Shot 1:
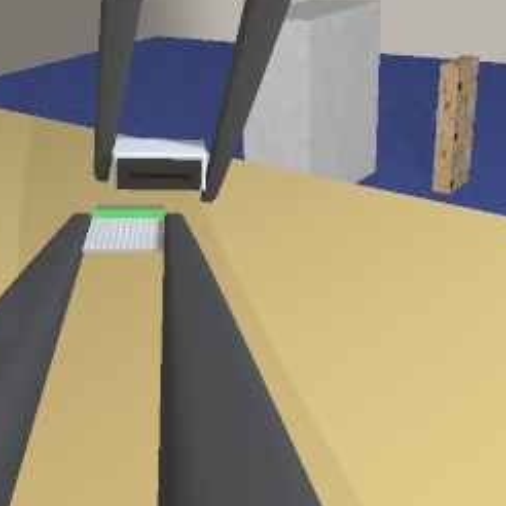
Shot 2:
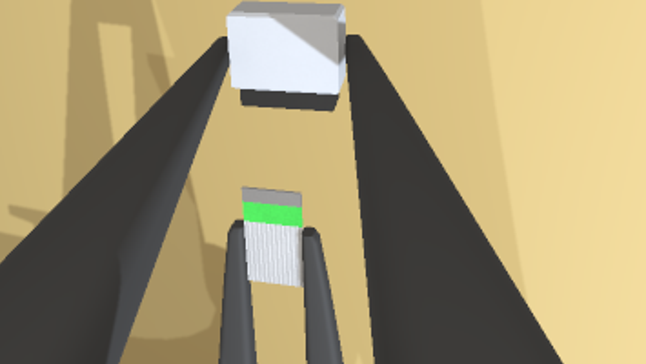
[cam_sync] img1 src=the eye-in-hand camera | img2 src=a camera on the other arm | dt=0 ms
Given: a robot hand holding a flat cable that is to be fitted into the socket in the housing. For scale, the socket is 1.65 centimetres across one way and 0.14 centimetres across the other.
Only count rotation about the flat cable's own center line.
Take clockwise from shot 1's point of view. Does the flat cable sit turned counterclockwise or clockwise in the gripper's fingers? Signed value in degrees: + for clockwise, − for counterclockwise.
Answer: 0
